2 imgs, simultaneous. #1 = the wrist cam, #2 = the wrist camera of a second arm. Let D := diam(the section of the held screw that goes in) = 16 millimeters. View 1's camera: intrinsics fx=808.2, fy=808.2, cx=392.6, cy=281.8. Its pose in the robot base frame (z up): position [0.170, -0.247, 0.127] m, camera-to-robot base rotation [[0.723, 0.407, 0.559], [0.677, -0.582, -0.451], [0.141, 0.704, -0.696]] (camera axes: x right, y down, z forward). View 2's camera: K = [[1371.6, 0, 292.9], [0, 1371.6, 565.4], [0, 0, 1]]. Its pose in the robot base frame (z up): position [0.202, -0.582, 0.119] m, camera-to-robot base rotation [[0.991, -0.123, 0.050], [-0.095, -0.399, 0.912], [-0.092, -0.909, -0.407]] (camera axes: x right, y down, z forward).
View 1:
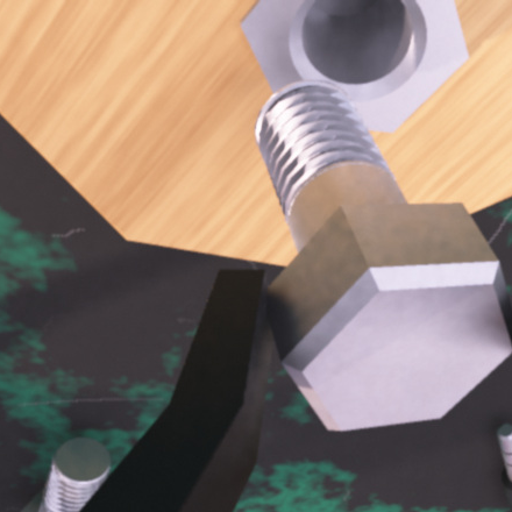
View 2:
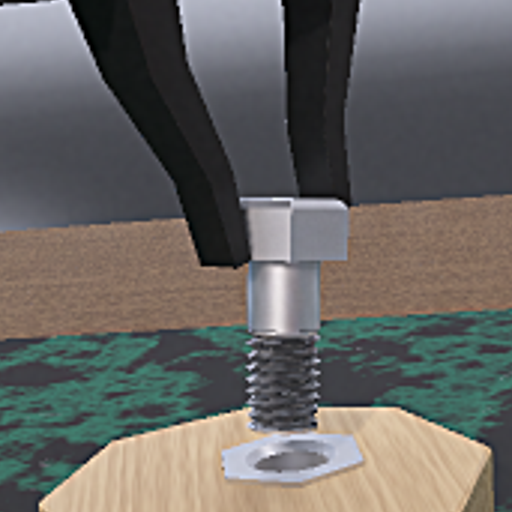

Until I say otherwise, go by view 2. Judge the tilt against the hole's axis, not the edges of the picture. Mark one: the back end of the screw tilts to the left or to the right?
right
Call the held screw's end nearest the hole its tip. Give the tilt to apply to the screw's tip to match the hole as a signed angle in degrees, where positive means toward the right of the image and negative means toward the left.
+6°
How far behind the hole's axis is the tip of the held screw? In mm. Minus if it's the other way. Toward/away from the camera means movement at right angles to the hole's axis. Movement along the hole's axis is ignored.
-11.6
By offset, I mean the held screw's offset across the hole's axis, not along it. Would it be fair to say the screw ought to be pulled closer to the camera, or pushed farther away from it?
pushed
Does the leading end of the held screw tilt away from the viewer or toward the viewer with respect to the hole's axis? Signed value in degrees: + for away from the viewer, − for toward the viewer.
-8
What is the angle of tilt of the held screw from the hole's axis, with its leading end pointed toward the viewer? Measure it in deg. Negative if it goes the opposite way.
+8
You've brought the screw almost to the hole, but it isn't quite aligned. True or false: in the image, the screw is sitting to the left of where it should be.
True
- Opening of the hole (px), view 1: (358,42)
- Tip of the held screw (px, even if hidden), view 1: (306,124)
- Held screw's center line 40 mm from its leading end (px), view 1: (389,307)
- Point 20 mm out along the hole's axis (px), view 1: (375,114)
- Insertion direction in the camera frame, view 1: [-0.14, -0.70, 0.70]
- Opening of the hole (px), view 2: (290,455)
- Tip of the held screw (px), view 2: (282,428)
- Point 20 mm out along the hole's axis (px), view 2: (282,371)
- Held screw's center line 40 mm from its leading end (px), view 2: (284,240)
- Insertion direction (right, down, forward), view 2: [0.09, 0.91, 0.41]
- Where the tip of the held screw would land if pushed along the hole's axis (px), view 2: (287,473)
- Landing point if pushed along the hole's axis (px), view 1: (301,87)
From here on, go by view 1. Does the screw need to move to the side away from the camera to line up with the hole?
No
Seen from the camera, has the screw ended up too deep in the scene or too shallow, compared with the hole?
Too deep
